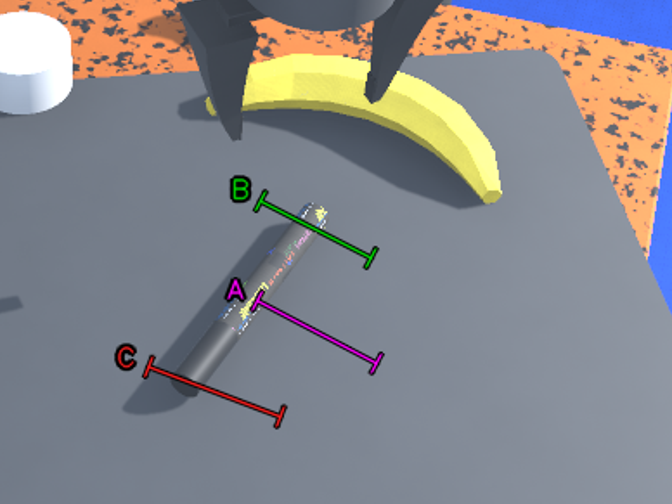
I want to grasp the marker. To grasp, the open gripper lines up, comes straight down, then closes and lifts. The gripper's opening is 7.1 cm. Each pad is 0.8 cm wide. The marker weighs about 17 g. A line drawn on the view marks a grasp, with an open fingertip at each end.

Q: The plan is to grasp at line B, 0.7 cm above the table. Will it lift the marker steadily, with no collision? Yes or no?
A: Yes
